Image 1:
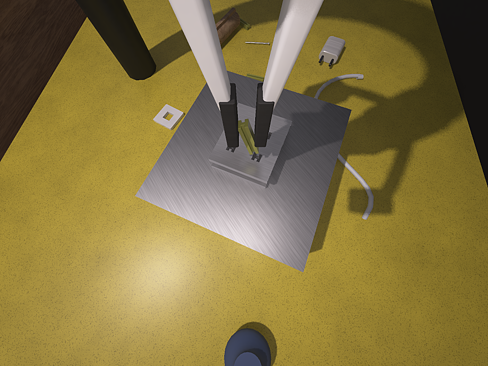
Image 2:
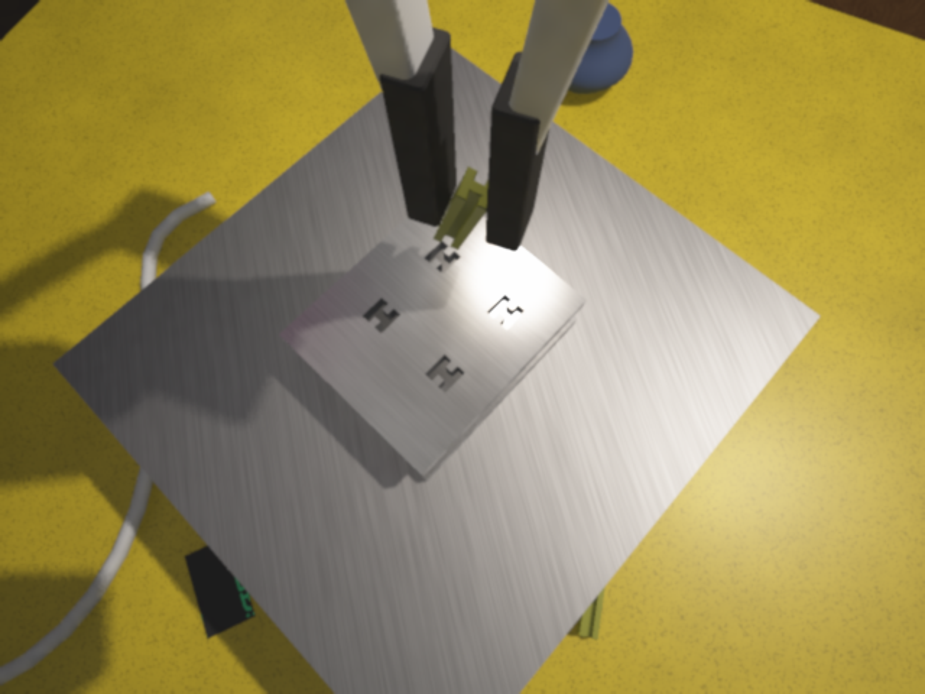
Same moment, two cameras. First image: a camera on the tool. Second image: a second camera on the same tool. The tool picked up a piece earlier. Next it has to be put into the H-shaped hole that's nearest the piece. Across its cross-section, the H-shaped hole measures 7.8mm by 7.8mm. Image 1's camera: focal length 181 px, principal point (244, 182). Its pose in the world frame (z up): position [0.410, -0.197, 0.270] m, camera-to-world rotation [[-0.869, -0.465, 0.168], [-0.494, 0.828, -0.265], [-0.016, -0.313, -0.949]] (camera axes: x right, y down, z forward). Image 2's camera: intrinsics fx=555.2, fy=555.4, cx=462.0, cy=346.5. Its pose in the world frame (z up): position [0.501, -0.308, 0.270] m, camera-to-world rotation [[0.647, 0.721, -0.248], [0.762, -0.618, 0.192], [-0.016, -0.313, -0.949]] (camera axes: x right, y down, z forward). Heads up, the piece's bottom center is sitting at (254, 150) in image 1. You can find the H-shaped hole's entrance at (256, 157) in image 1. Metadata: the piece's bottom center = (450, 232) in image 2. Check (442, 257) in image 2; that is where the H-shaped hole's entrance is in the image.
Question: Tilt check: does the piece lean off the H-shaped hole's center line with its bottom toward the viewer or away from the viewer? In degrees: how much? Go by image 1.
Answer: toward, 5 deg

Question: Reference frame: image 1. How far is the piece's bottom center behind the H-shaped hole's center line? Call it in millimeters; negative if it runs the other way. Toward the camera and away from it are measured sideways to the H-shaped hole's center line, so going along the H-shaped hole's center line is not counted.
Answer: -1.3

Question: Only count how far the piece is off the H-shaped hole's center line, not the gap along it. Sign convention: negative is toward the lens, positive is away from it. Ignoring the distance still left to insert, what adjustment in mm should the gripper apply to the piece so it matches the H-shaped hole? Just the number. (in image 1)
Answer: 1.3

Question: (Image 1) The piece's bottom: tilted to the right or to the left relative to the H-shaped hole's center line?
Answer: right

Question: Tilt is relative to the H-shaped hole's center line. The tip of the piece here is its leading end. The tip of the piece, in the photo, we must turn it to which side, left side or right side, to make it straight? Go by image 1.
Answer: left

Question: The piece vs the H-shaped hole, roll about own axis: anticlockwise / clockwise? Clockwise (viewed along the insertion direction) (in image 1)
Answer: anticlockwise

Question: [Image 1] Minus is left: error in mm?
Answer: -2.5 mm

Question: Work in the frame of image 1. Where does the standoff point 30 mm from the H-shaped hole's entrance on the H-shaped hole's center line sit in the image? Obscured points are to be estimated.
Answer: (258, 138)

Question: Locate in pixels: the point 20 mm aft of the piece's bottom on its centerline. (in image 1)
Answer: (247, 134)

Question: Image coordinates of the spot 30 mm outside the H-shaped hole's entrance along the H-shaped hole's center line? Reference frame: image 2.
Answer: (436, 199)

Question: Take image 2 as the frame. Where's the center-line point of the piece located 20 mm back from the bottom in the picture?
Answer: (466, 207)

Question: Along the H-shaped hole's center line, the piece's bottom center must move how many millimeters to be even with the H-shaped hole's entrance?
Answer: 14.1 mm

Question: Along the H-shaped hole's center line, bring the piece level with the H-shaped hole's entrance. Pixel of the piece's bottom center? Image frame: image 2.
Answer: (452, 257)

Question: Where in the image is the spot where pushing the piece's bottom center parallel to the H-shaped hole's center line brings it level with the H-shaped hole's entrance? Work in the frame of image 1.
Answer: (253, 158)
